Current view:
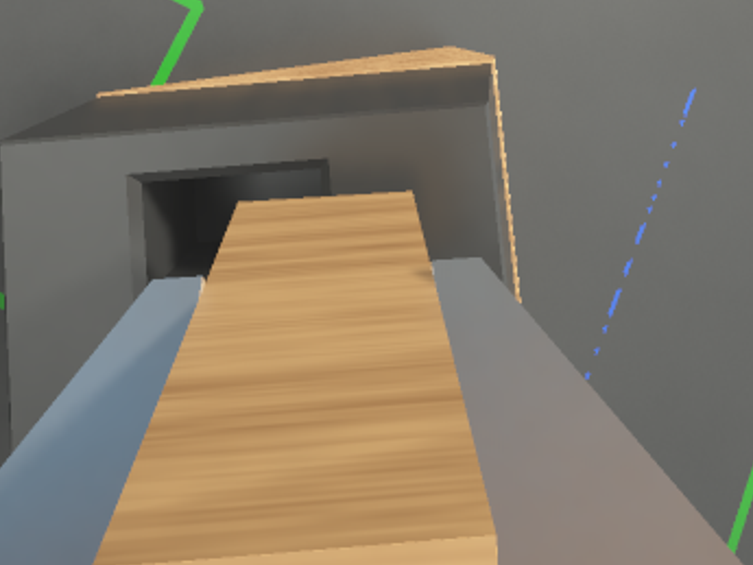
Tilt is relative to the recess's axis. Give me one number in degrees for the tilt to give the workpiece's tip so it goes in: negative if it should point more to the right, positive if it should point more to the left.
-8°
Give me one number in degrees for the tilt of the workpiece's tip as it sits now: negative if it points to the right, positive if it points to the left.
+8°
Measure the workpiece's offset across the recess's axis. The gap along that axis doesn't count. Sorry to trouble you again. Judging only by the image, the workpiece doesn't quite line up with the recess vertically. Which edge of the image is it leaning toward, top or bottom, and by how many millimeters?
Top, 1.5 mm
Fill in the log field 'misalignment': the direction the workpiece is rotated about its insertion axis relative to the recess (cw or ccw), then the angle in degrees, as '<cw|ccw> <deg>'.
cw 3
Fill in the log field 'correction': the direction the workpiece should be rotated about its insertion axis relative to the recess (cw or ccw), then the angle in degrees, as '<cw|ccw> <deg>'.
ccw 3
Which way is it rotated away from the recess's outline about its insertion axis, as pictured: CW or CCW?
CW
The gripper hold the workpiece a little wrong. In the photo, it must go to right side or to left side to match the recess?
Left side
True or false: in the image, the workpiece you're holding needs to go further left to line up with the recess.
True
